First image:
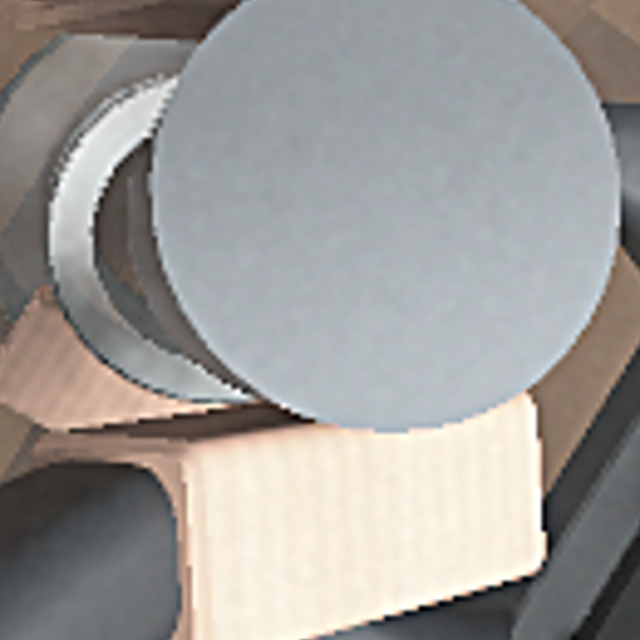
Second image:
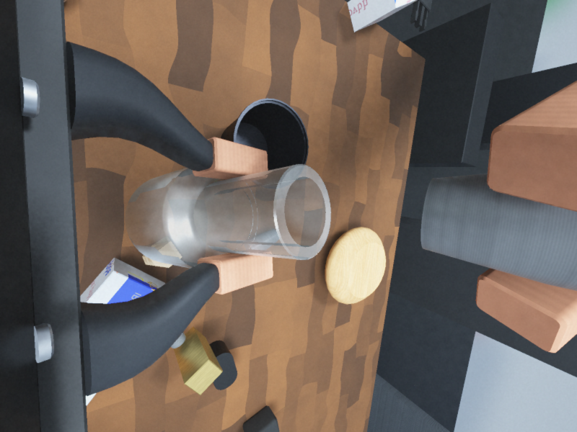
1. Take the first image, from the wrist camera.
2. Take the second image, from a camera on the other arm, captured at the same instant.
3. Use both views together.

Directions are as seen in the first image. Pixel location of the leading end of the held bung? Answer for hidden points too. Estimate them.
[262, 243]
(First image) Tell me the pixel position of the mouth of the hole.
[222, 238]
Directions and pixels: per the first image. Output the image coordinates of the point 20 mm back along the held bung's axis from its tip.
[335, 216]
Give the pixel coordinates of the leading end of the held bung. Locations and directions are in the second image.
[428, 214]
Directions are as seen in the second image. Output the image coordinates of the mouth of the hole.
[307, 211]
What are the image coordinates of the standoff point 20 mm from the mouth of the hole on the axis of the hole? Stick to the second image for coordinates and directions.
[390, 207]
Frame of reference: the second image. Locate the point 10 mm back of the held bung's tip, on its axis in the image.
[500, 220]
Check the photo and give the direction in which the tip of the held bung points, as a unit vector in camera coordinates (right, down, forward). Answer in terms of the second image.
[-0.79, -0.12, 0.61]
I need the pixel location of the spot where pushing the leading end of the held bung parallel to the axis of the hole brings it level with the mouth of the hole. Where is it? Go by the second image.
[310, 218]
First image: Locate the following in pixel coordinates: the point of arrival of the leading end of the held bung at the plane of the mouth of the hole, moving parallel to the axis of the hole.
[222, 212]
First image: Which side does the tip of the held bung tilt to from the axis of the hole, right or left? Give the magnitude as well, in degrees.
Left, 3 degrees
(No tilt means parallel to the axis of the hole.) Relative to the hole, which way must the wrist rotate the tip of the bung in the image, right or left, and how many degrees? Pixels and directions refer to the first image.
Right, 3 degrees
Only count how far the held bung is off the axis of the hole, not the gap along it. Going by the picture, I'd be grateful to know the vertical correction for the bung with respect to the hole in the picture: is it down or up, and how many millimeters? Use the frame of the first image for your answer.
Down, 2 mm
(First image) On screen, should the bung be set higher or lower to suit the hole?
lower
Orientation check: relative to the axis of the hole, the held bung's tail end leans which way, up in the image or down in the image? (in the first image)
Up
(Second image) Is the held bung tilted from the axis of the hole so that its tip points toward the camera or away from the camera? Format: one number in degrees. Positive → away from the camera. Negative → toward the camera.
-2
